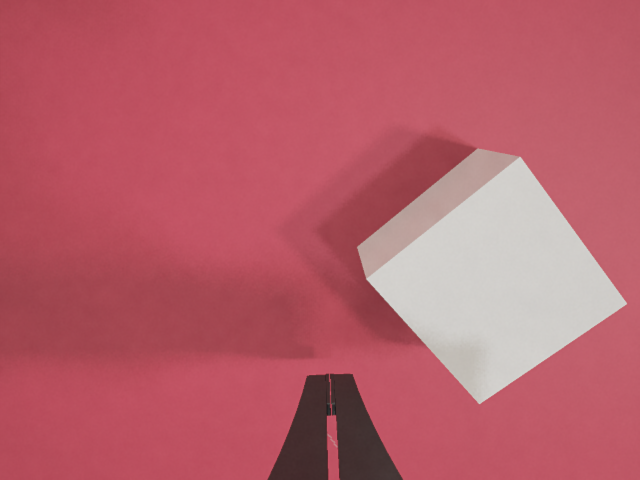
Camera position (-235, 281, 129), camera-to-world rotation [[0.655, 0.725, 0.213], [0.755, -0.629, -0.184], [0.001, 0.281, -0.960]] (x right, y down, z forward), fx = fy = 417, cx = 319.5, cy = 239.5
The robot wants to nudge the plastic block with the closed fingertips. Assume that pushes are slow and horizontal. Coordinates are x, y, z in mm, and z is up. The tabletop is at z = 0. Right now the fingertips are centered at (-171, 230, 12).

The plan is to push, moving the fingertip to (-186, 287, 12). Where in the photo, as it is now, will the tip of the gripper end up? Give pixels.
(444, 236)

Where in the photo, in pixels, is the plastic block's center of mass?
(478, 272)

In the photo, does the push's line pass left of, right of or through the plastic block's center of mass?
Left of it

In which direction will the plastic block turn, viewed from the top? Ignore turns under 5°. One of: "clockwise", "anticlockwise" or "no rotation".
clockwise

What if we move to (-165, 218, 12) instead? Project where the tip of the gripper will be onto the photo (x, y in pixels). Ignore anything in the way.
(312, 411)
